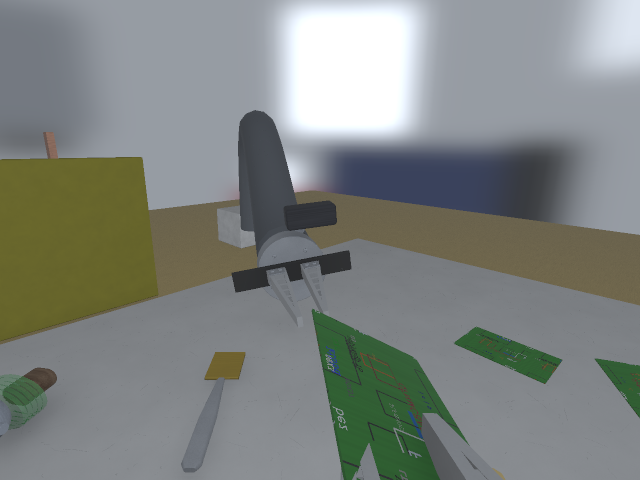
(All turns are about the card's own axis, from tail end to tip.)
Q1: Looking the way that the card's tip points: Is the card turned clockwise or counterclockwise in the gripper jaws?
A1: Clockwise
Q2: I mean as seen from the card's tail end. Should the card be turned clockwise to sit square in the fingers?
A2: No
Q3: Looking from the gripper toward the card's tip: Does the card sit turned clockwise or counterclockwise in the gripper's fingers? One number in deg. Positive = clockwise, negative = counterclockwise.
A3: +28
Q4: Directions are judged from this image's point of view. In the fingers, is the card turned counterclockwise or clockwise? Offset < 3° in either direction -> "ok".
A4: Clockwise
